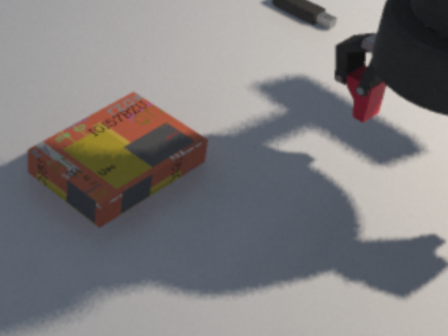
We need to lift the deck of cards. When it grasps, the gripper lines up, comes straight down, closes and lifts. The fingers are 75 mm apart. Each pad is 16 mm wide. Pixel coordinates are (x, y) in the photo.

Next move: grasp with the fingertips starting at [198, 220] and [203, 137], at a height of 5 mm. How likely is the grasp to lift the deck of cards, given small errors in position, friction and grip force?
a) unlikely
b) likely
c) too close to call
a
